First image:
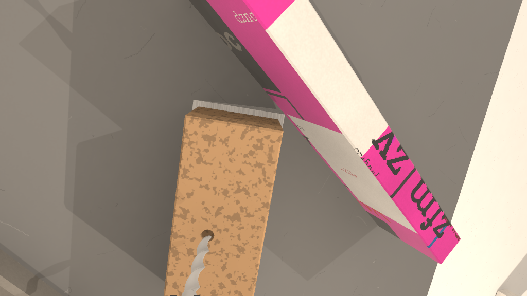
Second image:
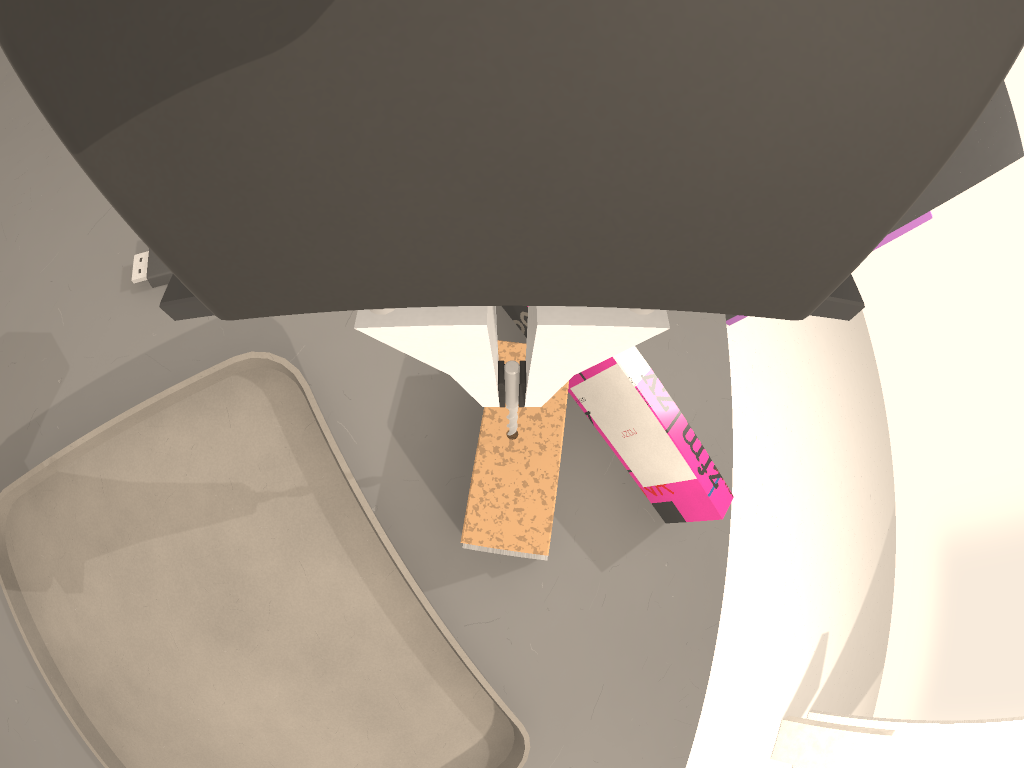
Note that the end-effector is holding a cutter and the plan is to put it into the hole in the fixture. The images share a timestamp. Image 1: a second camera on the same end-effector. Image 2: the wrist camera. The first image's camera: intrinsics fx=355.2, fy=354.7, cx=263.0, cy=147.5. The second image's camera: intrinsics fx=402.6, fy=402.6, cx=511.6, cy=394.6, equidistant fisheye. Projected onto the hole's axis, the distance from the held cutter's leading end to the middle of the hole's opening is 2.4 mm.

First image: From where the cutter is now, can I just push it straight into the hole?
Yes. It's lined up and straight, so push it straight in.
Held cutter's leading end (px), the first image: [206, 238]
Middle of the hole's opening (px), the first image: [207, 235]
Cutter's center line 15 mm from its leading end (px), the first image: [199, 263]
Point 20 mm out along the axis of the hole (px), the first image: [198, 268]
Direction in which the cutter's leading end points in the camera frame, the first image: [-0.02, -0.21, 0.98]
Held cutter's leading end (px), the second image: [512, 432]
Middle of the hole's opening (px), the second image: [512, 434]
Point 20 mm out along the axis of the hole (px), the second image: [512, 416]
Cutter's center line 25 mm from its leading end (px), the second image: [512, 408]
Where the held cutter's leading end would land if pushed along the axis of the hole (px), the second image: [512, 434]
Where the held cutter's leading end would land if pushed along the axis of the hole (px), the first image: [207, 235]
